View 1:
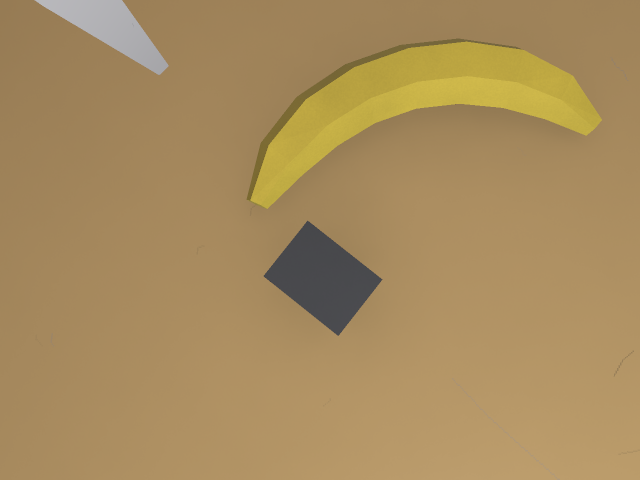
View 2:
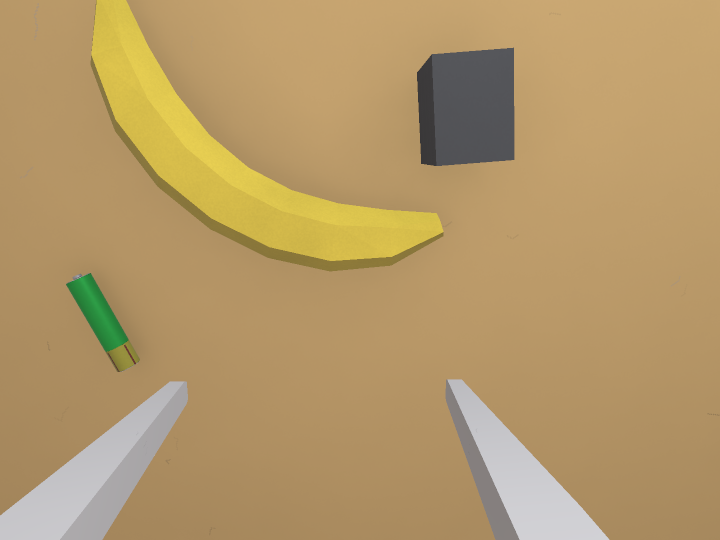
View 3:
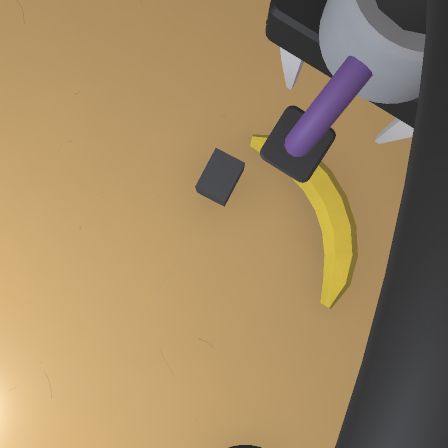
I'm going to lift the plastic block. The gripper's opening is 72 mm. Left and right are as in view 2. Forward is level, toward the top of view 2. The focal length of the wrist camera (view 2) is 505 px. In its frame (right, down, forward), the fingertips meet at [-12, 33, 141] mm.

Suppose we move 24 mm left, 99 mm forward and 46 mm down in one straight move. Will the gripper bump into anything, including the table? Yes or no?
No

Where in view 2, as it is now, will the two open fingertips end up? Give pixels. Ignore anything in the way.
[134, 41] and [358, 42]

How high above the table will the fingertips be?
40 mm
